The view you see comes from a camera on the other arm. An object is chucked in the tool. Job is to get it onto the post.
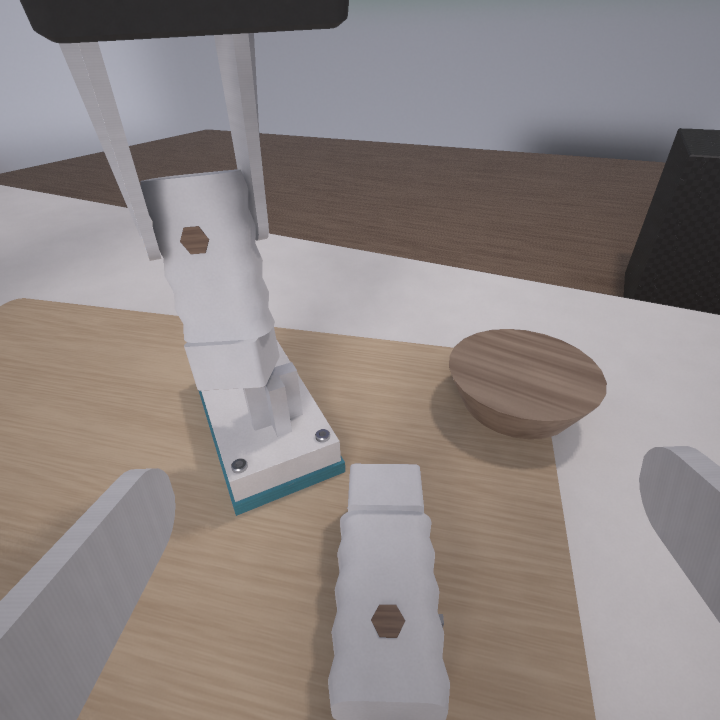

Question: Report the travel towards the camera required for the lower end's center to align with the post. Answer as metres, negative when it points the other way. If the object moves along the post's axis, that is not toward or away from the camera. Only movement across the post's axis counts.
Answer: -0.0031

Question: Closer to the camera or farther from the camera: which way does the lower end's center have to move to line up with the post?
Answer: farther

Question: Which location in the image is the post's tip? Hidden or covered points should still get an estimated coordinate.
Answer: [268, 373]

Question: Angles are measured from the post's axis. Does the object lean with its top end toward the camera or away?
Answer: away

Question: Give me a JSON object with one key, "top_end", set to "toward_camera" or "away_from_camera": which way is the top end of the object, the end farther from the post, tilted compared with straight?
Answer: {"top_end": "away_from_camera"}

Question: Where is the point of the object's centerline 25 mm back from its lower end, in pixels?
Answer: [226, 314]

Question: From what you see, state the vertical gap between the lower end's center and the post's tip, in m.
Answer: 0.0060

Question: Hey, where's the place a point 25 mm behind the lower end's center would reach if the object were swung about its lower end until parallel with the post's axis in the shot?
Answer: [228, 318]

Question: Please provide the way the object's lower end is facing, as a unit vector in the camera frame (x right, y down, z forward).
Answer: [0.09, 0.88, 0.46]

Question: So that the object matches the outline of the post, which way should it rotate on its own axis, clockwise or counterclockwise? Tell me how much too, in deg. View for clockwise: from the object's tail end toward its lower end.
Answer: 29 degrees counterclockwise

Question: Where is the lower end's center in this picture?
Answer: [240, 372]

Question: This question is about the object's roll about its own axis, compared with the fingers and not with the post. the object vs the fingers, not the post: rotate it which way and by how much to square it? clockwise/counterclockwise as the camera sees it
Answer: counterclockwise, 31°

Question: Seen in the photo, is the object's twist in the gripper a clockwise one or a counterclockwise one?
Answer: It's a clockwise twist.

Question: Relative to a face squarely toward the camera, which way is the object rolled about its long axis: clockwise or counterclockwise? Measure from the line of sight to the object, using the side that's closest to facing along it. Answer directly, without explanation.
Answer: clockwise

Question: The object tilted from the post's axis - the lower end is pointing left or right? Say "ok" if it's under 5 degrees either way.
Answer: ok

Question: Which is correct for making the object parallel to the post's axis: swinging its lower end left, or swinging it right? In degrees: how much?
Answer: 1 degree left
